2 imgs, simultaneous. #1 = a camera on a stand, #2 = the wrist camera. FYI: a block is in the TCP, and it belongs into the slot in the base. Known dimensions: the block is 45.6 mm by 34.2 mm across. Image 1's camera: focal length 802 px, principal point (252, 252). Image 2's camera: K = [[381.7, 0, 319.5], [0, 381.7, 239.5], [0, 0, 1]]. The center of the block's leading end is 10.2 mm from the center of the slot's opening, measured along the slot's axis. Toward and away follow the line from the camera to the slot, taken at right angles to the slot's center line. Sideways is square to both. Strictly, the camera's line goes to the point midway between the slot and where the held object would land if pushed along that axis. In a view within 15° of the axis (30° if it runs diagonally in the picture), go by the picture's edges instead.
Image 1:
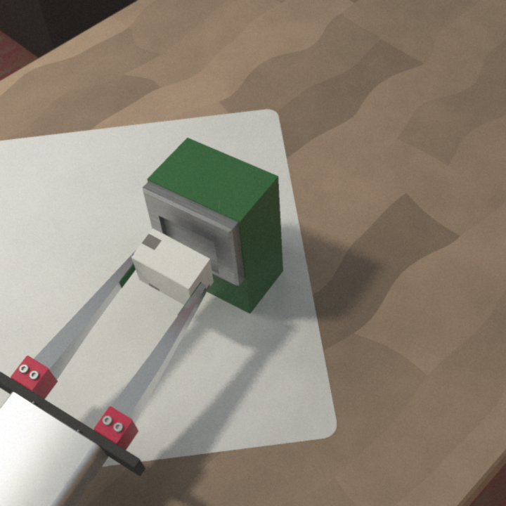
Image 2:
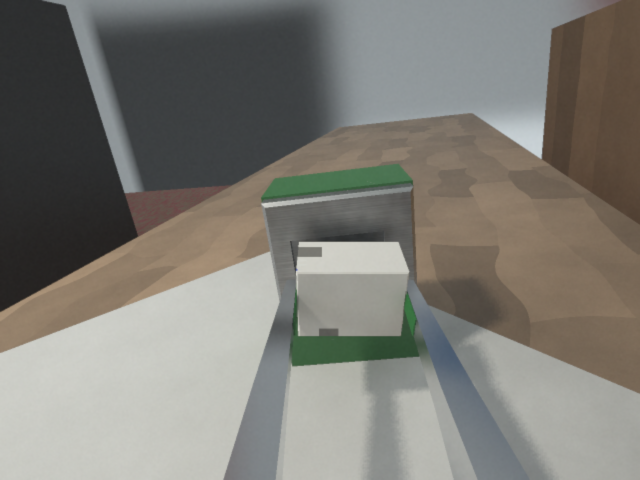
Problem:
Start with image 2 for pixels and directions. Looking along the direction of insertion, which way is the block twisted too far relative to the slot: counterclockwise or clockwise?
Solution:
clockwise
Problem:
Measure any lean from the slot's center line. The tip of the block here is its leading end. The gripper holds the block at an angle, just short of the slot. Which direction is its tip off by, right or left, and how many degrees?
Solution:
Left, 2 degrees
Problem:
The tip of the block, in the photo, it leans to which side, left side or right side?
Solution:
left
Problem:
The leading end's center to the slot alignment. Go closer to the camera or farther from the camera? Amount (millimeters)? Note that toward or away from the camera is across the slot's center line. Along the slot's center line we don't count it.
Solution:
2 mm farther
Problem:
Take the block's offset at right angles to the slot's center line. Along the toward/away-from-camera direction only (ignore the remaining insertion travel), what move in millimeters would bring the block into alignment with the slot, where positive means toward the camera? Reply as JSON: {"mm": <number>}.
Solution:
{"mm": -2}
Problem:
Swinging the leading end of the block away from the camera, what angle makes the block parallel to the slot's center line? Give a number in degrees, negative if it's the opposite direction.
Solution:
8
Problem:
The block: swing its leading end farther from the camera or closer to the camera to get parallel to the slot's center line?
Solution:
Farther
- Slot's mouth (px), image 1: (189, 245)
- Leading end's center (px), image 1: (184, 254)
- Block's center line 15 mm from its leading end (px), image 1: (171, 271)
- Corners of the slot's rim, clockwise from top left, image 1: (158, 215), (214, 242), (219, 274), (165, 247)
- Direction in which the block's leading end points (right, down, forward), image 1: [0.52, -0.76, 0.39]
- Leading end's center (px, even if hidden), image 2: (347, 272)
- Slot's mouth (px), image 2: (340, 268)
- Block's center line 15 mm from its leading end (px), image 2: (349, 291)
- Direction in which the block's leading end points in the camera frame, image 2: [0.00, -0.48, 0.88]
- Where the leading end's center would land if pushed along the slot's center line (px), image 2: (346, 263)
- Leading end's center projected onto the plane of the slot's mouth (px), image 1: (192, 244)
